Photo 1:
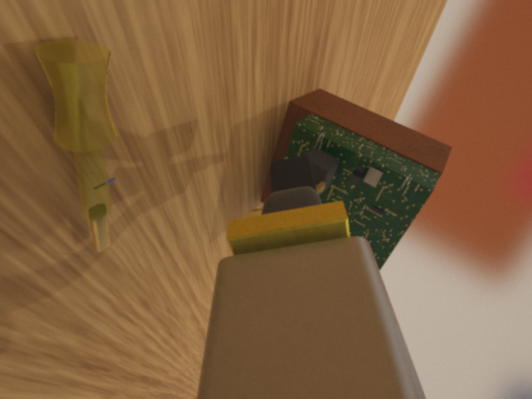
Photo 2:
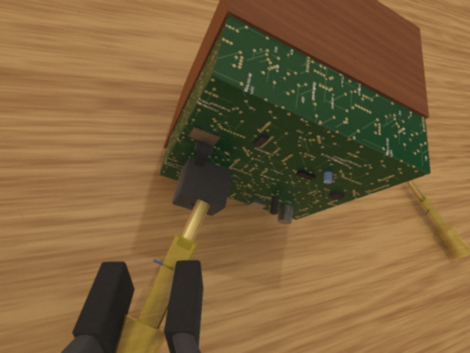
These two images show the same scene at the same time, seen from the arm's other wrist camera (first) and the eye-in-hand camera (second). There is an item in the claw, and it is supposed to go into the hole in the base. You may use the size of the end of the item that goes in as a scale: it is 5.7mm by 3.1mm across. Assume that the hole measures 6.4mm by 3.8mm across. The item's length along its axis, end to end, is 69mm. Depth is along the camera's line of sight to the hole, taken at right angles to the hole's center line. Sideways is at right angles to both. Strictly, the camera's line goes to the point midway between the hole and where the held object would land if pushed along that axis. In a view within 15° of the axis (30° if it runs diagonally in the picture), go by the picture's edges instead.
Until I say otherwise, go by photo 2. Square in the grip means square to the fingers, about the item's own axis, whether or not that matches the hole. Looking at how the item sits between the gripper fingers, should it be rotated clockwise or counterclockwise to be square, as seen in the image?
Counterclockwise

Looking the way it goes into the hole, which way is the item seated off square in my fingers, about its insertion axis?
Clockwise

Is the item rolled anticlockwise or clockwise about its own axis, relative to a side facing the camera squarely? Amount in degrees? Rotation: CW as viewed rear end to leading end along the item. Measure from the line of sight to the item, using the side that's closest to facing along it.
Unclear from this view: somewhere between 30° clockwise and 3° anticlockwise. I'd look again from closer, or from another side.

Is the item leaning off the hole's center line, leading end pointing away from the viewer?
Yes

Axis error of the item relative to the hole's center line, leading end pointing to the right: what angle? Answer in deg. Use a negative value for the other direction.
+10

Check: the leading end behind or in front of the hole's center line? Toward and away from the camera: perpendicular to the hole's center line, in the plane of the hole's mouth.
In front

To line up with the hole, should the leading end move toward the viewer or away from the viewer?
Away
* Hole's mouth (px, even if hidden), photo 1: [309, 178]
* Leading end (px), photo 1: [322, 186]
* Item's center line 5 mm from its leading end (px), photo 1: [318, 188]
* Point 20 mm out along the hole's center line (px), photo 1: [291, 193]
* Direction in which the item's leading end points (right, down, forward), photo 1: [0.47, -0.26, 0.84]
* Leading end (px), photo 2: [203, 202]
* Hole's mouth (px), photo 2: [197, 206]
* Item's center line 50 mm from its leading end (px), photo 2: [141, 337]
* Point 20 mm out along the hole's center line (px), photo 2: [185, 253]
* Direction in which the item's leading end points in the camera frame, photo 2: [0.35, -0.82, 0.46]
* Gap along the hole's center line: 1 mm
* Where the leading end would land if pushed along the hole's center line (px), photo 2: [203, 201]
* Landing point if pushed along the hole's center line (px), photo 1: [322, 185]
